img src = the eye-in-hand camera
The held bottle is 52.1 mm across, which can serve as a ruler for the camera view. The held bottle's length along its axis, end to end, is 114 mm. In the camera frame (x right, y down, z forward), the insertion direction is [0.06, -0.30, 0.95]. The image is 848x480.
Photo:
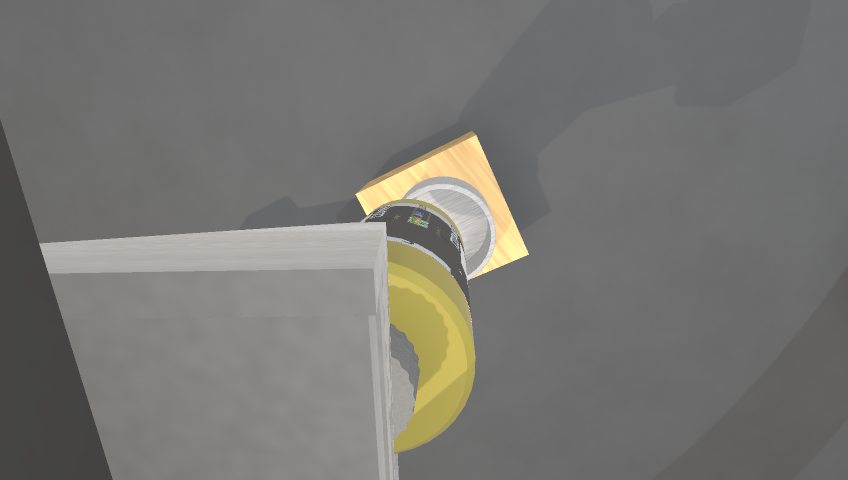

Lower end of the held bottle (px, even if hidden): x=408, y=253
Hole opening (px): x=442, y=237
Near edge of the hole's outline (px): x=450, y=189
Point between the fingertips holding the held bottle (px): x=376, y=328
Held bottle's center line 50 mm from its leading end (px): x=394, y=290
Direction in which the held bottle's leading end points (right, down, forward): [0.07, -0.23, 0.97]
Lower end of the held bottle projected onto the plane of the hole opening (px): x=415, y=229
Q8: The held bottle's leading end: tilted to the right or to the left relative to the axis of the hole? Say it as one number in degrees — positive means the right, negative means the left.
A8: 1.0
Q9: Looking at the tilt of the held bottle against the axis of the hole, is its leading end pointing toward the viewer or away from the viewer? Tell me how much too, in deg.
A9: Away, 3.9 degrees
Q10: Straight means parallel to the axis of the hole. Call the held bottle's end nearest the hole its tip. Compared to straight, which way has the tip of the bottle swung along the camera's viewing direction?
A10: Away from the camera
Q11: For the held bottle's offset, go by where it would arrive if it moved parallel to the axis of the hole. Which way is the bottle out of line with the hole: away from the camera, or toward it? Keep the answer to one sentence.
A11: It is out of line toward the camera.
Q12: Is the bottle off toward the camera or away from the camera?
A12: toward the camera
